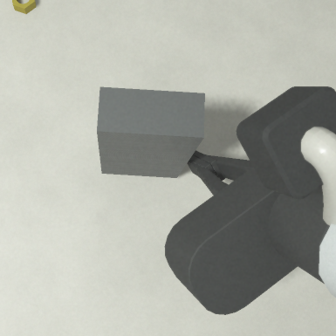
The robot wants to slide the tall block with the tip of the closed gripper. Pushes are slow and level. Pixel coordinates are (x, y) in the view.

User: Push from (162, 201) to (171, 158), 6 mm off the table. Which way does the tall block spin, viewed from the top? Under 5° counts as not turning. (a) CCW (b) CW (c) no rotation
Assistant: a

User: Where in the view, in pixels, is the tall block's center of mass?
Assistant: (144, 140)
